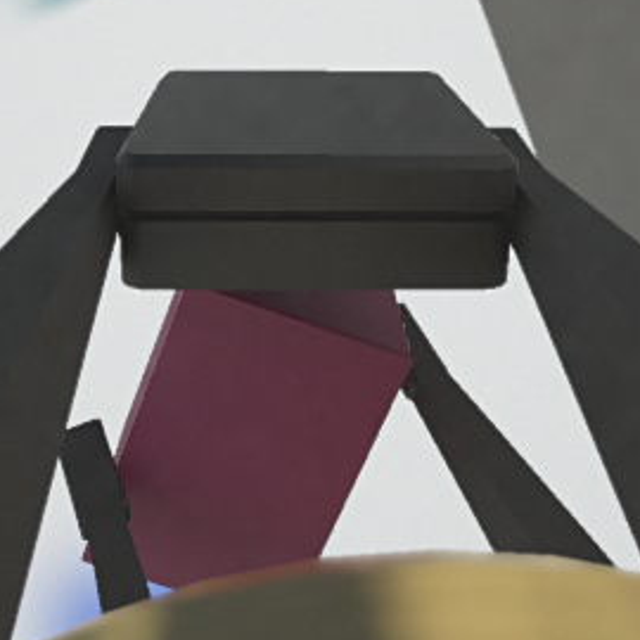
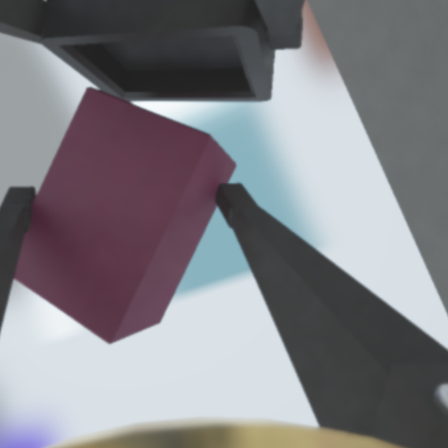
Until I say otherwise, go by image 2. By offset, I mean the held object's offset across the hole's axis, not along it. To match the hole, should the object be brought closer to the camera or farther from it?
Closer
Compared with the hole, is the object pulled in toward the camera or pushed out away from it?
Pushed out
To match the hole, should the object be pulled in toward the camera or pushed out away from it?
Pulled in
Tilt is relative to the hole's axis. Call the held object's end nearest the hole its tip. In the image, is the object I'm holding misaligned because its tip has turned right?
Yes
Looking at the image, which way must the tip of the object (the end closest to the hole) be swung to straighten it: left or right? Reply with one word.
left
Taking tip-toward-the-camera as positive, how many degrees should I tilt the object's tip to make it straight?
-6.3 degrees
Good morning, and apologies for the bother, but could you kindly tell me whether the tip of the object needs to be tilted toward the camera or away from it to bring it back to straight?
Away
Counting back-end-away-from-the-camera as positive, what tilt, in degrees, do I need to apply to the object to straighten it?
-6.3 degrees
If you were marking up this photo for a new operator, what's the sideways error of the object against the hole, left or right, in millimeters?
Right, 2.6 mm
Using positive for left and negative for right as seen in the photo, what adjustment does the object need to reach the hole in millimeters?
+2.6 mm
